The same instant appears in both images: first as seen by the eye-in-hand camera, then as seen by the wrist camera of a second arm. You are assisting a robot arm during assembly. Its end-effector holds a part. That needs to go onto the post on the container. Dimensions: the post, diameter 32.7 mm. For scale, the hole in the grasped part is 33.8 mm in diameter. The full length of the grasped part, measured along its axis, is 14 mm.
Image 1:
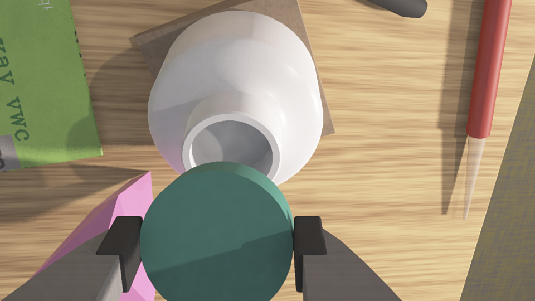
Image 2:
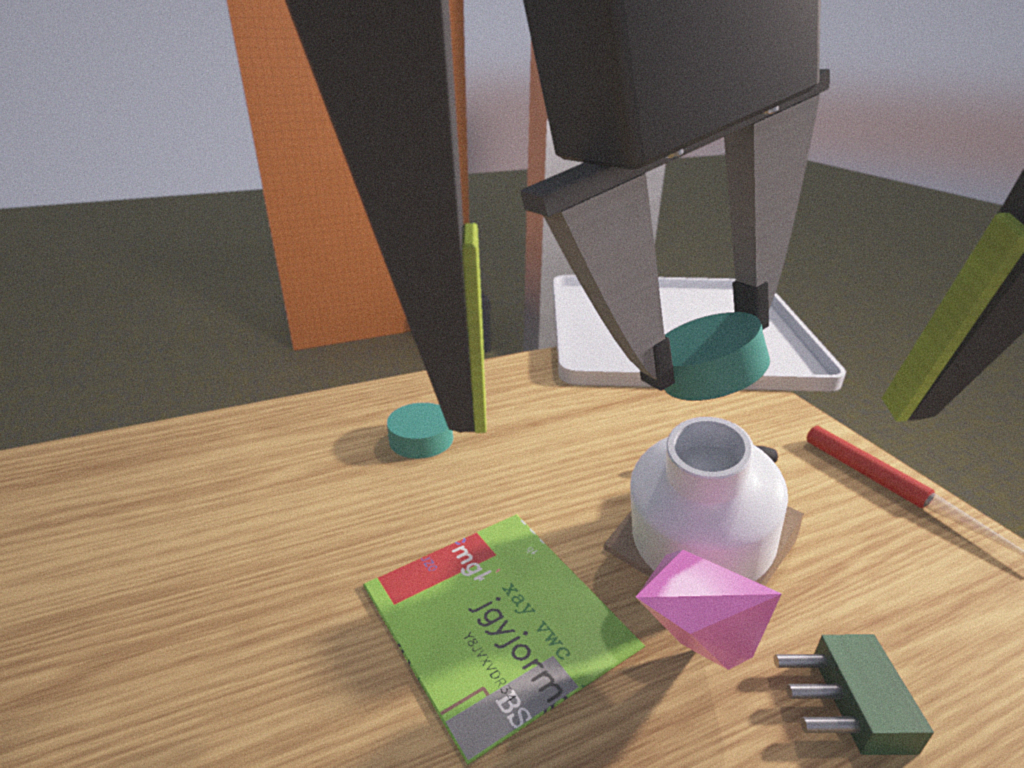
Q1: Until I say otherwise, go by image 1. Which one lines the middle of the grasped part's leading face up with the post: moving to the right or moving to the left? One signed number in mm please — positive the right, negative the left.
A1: 0

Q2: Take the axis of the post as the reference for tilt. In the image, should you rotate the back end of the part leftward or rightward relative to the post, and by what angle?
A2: Rightward, 6.2°

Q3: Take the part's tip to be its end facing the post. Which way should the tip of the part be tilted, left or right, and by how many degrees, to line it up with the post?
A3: Left, 6.2 degrees

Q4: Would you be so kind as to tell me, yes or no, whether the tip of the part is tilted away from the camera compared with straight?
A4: Yes

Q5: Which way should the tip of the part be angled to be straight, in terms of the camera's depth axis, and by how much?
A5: Toward the camera, 20.8°

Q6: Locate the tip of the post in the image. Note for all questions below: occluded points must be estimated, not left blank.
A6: (231, 157)

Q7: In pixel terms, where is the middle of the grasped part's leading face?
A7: (223, 230)

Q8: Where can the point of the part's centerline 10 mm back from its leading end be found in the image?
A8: (218, 241)

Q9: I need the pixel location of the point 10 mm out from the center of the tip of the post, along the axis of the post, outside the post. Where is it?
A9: (229, 174)

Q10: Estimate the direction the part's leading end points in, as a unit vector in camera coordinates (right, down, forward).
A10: [0.05, -0.15, 0.99]

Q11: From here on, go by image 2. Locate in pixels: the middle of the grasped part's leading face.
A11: (714, 372)

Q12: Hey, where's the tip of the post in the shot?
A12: (709, 445)

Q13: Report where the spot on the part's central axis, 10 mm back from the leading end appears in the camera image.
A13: (707, 347)

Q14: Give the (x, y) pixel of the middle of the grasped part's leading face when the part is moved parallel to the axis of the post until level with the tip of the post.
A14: (709, 444)

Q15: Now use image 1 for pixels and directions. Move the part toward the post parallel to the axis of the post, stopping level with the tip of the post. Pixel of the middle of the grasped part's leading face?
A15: (232, 157)

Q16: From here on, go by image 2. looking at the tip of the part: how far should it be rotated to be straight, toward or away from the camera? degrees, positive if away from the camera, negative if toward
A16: +12.2°

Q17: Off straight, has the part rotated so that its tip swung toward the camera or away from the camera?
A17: Toward the camera
